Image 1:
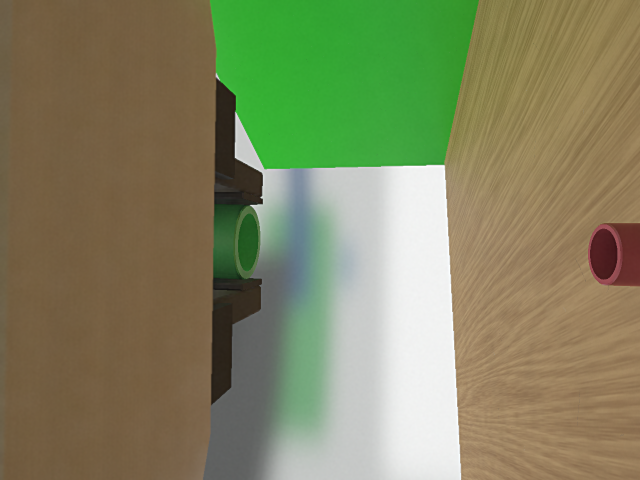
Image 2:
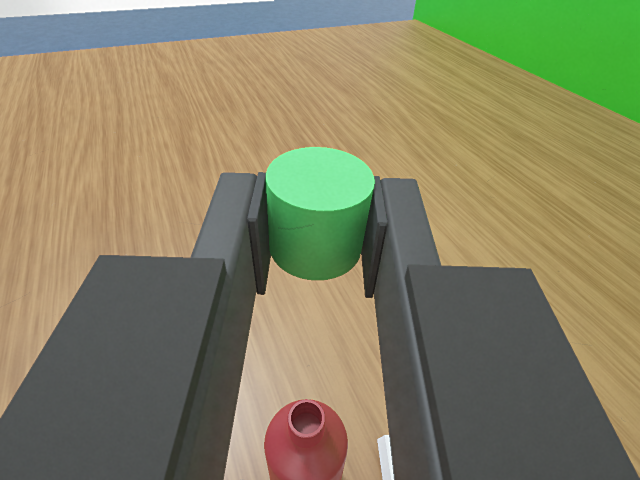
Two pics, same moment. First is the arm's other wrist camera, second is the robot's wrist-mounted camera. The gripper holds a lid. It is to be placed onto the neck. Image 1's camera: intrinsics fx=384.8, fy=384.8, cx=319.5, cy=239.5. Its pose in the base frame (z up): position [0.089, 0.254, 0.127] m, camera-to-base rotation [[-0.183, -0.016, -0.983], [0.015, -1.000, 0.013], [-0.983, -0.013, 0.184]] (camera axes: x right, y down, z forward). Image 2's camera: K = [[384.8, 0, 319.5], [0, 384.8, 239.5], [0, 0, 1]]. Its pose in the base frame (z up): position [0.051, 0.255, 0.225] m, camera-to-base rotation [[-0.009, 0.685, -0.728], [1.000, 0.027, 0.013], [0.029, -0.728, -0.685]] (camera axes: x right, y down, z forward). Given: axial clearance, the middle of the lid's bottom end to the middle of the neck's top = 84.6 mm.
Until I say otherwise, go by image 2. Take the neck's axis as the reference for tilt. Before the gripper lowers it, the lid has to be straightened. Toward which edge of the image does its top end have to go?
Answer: Left

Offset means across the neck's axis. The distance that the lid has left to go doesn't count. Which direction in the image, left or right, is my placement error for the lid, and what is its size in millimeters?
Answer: Right, 1.5 mm

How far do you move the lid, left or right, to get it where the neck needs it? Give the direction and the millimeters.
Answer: 1.5 mm left

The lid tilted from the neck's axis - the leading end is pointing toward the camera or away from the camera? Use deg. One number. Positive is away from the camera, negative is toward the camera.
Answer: 1.1

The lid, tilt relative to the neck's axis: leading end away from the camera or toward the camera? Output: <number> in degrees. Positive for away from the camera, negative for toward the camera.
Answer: 1.1

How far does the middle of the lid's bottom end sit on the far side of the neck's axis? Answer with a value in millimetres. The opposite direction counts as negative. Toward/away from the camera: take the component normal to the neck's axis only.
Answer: 3.2

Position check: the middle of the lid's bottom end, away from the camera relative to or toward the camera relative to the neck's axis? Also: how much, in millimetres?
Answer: away, 3.2 mm
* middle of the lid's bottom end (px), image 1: [248, 242]
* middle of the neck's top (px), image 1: [602, 254]
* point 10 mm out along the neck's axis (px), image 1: [553, 253]
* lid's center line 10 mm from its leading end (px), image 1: [214, 240]
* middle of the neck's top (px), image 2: [306, 417]
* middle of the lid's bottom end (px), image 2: [315, 245]
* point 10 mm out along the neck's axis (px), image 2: [306, 405]
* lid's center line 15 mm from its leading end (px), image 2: [319, 191]
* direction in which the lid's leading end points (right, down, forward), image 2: [-0.06, 0.71, 0.70]
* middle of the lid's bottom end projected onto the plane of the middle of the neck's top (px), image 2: [310, 408]
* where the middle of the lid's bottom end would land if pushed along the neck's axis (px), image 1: [595, 247]
